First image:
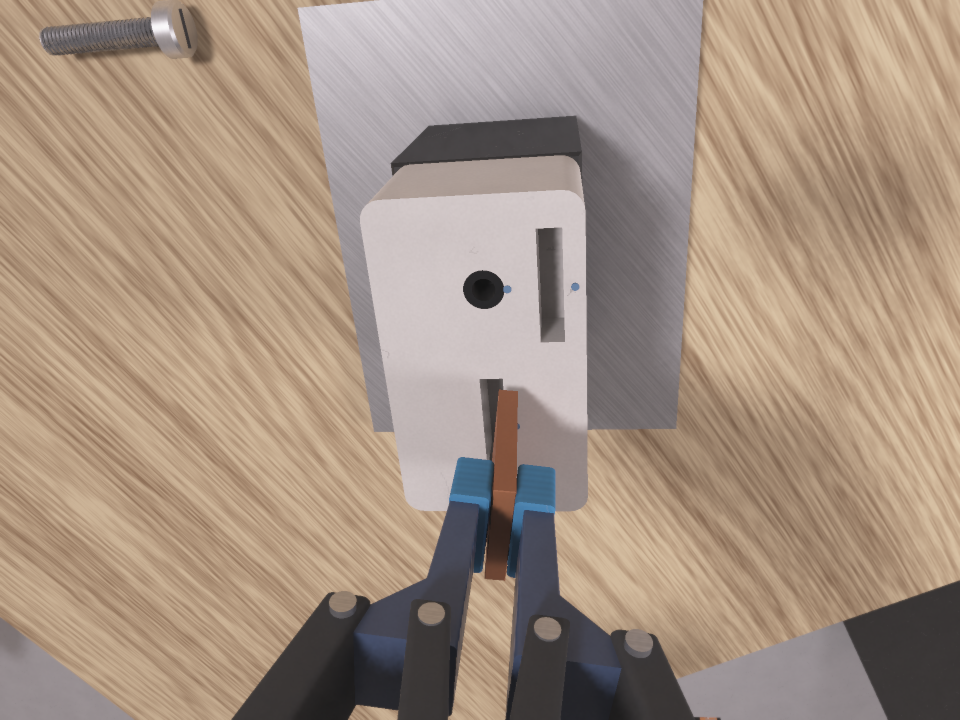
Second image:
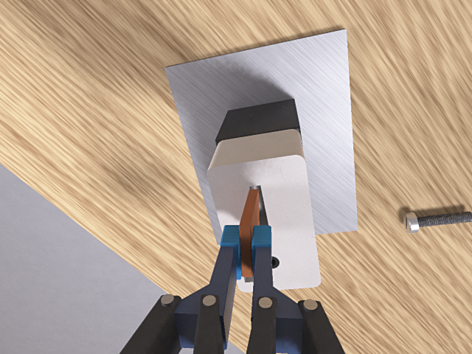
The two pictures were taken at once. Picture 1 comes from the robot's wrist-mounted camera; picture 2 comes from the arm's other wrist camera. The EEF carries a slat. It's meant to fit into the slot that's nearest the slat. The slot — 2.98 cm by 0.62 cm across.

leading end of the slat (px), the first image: [503, 432]
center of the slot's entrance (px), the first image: [494, 426]
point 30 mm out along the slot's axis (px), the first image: [484, 496]
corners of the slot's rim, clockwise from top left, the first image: [479, 379], [502, 378], [509, 470], [487, 470]
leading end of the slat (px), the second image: [254, 212]
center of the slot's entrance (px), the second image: [259, 208]
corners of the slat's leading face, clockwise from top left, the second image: [249, 188], [258, 189], [259, 233], [251, 233]
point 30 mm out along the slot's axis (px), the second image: [257, 242]
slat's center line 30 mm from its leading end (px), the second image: [248, 243]
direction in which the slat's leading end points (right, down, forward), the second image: [0.15, -0.39, 0.91]
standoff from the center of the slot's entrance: 3.1 mm
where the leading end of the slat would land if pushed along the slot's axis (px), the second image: [255, 208]
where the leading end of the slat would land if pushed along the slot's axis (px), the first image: [504, 426]

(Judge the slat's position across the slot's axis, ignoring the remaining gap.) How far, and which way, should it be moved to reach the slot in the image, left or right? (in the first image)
2.6 mm left

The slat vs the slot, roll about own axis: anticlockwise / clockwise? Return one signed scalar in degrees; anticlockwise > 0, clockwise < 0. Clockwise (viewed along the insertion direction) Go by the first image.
-8.6

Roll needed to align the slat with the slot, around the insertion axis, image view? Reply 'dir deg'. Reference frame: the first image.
ccw 8.6

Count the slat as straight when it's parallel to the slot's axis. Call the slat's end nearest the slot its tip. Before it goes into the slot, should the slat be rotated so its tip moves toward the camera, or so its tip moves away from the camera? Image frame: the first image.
It should be rotated so its tip moves away from the camera.

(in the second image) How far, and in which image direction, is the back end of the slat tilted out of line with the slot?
3.4° to the left

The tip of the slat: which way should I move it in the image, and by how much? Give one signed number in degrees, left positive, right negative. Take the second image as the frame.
3.4°
